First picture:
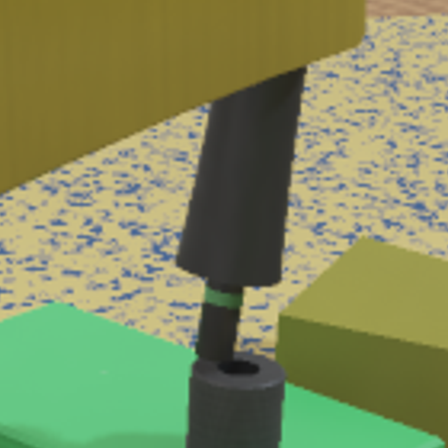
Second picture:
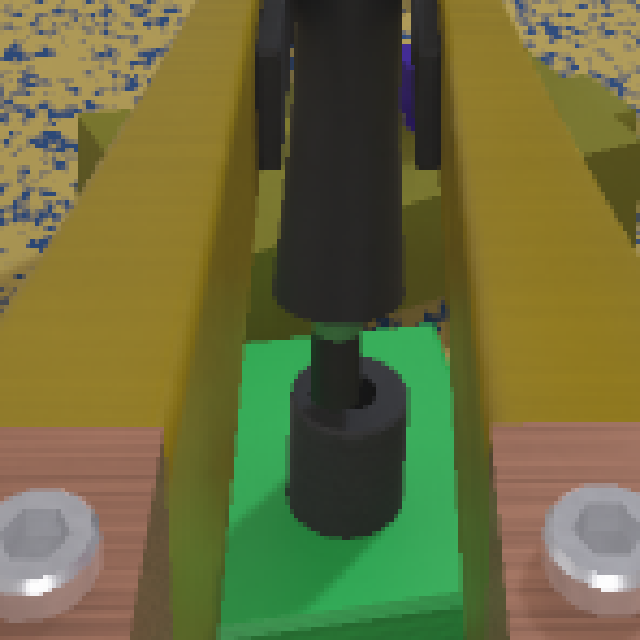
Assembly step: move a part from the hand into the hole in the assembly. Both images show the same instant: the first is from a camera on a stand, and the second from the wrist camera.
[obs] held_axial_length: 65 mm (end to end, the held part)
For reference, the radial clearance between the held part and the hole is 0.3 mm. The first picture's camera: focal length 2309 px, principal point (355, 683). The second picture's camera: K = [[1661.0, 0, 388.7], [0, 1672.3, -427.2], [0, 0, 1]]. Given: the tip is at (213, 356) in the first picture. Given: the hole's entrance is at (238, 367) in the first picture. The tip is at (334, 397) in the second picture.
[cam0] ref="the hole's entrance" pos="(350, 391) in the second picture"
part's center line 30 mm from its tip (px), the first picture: (252, 125)
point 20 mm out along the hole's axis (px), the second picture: (358, 220)
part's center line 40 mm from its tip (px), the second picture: (349, 16)
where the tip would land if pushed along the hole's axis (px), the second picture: (334, 410)
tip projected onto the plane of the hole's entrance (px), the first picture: (212, 368)

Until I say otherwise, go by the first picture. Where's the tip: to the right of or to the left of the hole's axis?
left

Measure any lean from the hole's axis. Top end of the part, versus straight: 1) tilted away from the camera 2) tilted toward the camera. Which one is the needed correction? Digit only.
2

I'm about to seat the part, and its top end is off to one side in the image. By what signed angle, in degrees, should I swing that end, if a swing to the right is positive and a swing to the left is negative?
-6°

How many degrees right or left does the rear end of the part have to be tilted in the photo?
6° left.

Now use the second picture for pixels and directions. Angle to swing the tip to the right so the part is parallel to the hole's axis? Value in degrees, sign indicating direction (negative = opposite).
-1

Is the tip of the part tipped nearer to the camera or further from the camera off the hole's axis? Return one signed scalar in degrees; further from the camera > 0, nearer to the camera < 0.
-8

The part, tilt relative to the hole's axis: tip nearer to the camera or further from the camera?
nearer

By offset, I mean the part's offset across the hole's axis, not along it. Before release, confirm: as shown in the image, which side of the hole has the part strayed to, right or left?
Left
